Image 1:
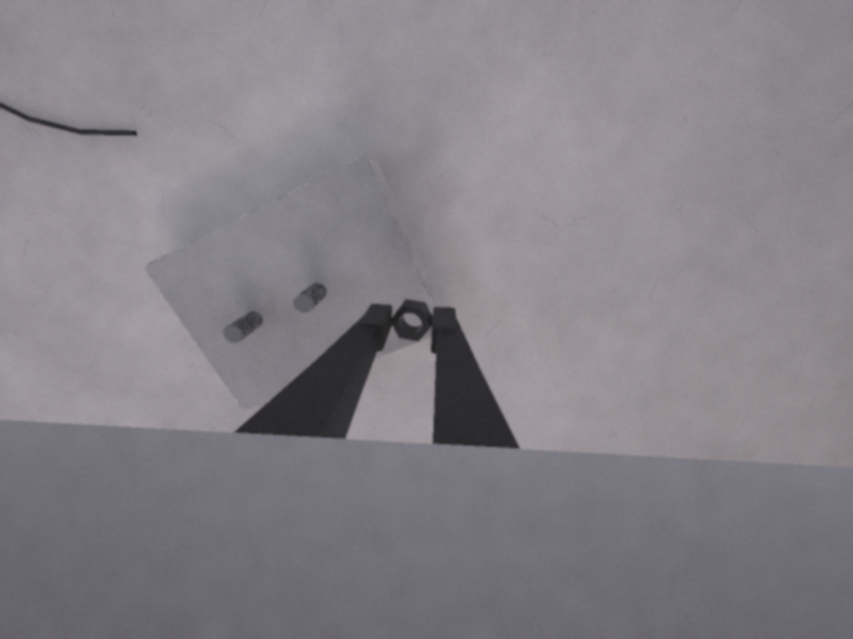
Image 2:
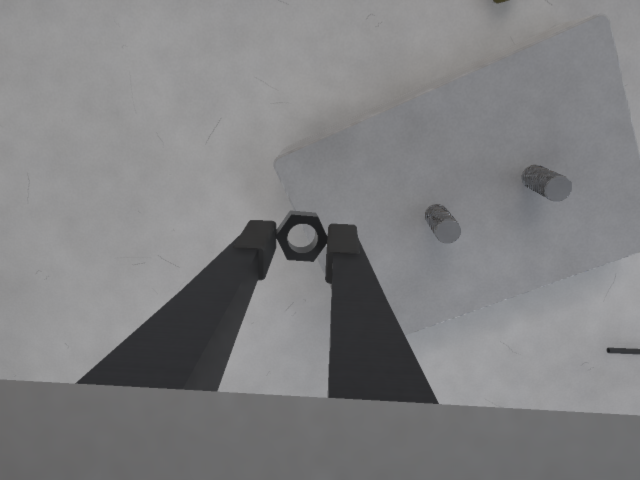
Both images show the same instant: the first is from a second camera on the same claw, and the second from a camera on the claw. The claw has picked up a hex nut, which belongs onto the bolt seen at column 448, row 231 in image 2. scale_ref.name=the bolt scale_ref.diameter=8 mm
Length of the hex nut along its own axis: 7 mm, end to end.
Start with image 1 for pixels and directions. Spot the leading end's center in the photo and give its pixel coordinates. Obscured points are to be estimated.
(414, 316)

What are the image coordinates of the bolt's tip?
(302, 303)

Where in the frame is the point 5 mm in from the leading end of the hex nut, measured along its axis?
(411, 321)

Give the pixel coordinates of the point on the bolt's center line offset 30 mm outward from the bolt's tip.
(268, 332)

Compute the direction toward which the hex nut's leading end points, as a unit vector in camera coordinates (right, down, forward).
[0.19, -0.42, 0.88]

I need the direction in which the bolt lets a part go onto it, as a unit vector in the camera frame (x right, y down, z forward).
[0.04, -0.33, 0.94]

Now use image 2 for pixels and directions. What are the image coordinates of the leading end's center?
(300, 233)

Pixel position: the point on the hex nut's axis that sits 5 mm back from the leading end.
(302, 237)

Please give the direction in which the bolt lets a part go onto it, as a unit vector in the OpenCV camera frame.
[0.04, -0.33, 0.94]

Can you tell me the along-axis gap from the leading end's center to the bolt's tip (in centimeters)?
0.80 cm

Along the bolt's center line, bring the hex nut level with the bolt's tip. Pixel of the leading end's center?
(302, 224)

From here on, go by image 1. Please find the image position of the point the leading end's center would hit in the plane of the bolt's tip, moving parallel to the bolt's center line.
(415, 309)

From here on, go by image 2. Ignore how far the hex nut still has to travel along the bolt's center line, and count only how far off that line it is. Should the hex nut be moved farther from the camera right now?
Yes

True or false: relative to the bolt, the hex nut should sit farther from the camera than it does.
True

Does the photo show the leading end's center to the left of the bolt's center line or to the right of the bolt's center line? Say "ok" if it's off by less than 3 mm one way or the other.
left

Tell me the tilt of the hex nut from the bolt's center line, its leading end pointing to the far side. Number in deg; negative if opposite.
4

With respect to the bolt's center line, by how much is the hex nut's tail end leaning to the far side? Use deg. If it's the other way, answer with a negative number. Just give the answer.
-4

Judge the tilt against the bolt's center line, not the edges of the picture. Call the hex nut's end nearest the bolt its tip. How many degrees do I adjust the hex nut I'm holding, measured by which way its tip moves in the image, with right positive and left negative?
10°

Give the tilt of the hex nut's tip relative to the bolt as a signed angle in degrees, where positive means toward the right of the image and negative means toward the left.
-10°
